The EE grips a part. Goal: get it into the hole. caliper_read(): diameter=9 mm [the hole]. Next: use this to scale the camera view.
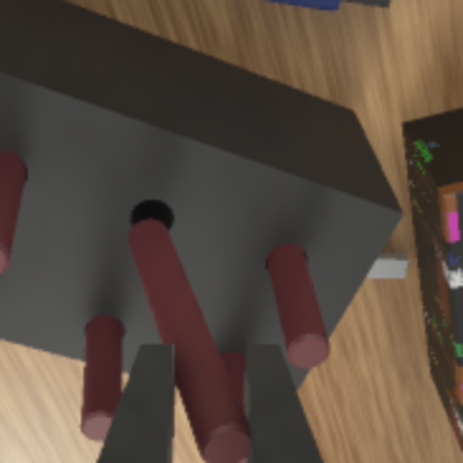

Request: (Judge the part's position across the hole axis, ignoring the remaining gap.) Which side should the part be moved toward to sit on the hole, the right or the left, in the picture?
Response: right
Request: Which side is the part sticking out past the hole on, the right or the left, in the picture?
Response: left
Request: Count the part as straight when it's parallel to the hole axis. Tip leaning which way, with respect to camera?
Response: Away from the camera.
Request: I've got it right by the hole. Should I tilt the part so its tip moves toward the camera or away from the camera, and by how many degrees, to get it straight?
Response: Tip toward the camera, 2°
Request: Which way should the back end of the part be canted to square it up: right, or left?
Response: It should be canted left.
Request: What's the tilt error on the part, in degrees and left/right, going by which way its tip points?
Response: 10° left
